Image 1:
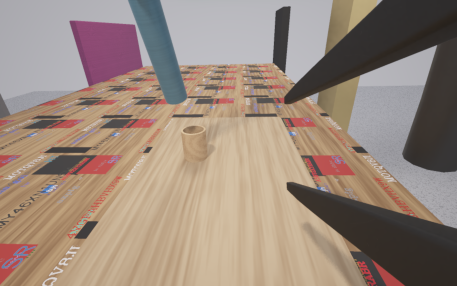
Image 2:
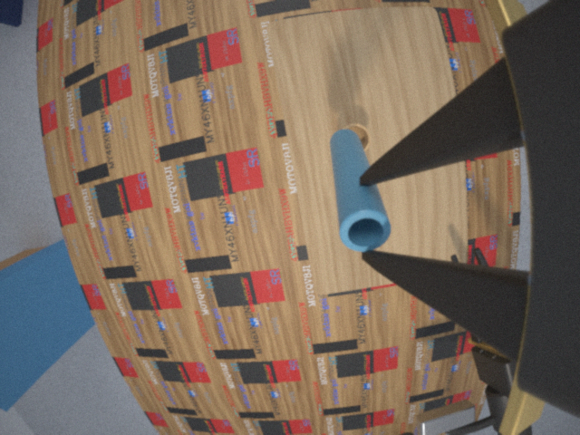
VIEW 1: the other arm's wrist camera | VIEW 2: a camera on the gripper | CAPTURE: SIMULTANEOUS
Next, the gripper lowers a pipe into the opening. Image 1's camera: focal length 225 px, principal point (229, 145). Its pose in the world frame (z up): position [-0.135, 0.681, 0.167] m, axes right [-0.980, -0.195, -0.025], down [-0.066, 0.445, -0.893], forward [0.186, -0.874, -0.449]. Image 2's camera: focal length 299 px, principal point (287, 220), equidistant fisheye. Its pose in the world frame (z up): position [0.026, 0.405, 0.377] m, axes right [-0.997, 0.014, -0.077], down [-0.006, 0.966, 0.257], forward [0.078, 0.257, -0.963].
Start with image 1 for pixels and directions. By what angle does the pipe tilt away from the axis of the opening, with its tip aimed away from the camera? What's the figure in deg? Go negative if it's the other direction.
19
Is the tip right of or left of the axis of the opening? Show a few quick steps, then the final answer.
Tip at (176, 97), opening at (193, 129)
Gap along the axis ≈ 46.7 mm
Pushed straight in, it lands at (180, 130)
Its miss has a component of 12.5 px left
Scale that way ≈ 0.71 px/mm
Offset = 12.5 / 0.71 = 17.6 mm
=> Left
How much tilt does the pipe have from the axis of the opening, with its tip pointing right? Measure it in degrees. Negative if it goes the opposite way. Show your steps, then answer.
Tip at (176, 97)
50 mm back along its center line: (164, 62)
If it were straight, that would be at (171, 57)
The difference has a component of 6.5 px left
At about 0.86 px/mm, that's 6.5 / 0.86 = 7.6 mm
Its rear end leans asin(7.6 / 50) = 9° that way, so its tip points right
=> 9
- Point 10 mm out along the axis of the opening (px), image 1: (192, 123)
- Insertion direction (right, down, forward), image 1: [0.03, 0.89, 0.45]
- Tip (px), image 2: (345, 143)
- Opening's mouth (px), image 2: (355, 139)
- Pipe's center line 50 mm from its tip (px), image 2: (350, 165)
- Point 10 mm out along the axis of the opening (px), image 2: (356, 139)
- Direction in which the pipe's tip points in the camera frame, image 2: [0.08, -0.58, 0.81]
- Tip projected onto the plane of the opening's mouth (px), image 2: (340, 143)
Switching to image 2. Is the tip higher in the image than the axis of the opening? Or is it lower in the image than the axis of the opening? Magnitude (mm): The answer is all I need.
Lower, 5.3 mm
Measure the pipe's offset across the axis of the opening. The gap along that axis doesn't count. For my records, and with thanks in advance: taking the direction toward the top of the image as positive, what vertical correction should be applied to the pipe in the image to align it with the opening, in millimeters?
+5.3 mm
